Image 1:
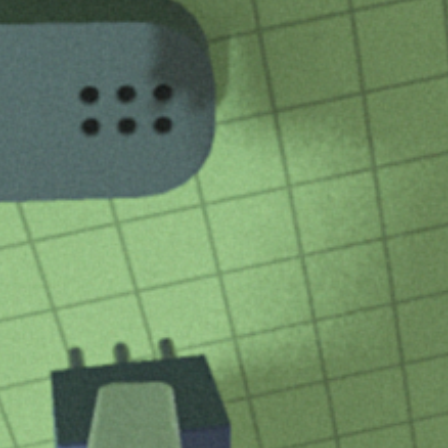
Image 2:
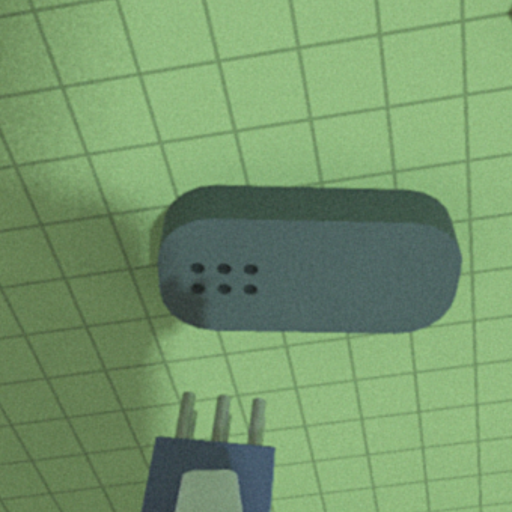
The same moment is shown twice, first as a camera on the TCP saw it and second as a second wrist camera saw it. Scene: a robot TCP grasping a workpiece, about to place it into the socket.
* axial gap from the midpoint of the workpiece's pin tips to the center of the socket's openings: 41.6 mm
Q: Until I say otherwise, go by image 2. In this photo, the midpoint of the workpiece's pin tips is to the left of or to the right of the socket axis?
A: right
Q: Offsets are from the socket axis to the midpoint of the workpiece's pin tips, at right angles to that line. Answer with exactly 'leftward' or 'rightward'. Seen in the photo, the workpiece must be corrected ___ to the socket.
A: leftward
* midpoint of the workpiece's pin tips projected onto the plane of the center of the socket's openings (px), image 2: (233, 235)
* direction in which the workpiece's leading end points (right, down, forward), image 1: [-0.21, -0.27, 0.94]
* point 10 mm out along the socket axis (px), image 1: (128, 146)
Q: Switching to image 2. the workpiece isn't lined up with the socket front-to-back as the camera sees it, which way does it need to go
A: back, away from the camera
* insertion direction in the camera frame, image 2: [-0.02, -0.64, 0.77]
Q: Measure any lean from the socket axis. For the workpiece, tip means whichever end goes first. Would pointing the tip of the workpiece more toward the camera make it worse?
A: Yes
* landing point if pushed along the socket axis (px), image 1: (116, 177)
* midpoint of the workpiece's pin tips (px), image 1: (121, 370)
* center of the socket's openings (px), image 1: (126, 110)
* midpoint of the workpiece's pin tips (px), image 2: (224, 406)
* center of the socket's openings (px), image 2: (224, 280)
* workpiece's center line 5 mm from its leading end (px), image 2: (220, 437)
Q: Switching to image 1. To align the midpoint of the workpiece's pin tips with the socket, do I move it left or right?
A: right
